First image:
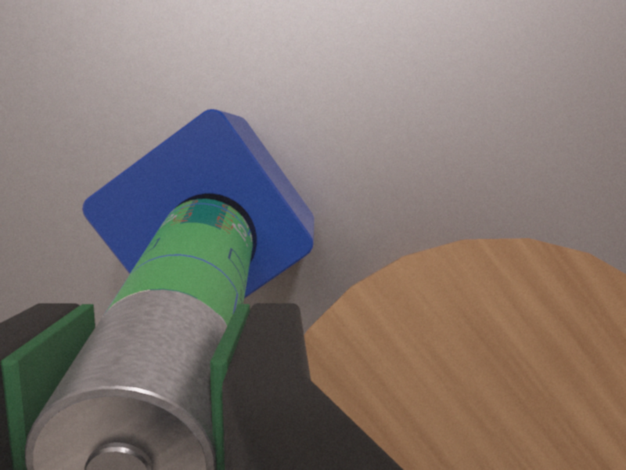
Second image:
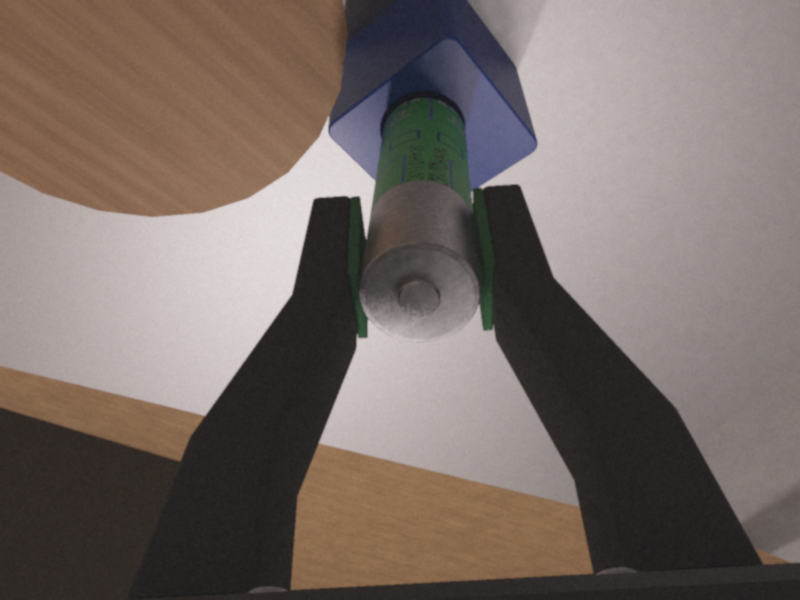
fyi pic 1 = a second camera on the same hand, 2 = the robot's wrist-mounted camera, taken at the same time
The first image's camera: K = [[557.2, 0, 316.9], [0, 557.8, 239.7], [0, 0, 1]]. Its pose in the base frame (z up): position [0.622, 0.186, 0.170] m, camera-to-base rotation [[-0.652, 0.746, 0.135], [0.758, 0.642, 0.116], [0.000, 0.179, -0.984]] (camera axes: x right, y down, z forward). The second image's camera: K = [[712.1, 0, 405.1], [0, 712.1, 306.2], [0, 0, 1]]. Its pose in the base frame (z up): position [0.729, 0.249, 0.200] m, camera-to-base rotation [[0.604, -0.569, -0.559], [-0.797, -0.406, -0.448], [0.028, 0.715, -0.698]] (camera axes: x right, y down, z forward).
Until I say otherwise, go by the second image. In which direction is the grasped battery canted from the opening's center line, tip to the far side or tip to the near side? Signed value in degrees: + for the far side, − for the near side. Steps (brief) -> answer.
If it were straight, the grasped battery would be seen about 33° from end-on
It's seen about 22° from end-on
Its rear end leans 33 - 22 = 11° to the near side, so its tip points to the far side
=> 11
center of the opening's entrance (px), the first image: (210, 239)
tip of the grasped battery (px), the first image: (206, 242)
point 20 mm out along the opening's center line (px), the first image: (191, 257)
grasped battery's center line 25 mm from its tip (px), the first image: (188, 290)
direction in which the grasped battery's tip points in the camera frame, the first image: [-0.05, -0.35, 0.93]
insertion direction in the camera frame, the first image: [0.00, -0.18, 0.98]
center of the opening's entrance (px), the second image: (422, 129)
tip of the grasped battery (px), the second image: (424, 138)
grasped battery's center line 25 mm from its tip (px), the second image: (422, 181)
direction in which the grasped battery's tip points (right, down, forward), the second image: [0.03, -0.58, 0.81]
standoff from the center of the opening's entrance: 3.9 mm
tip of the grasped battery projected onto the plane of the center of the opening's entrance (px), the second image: (423, 130)
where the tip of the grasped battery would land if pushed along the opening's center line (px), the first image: (209, 239)
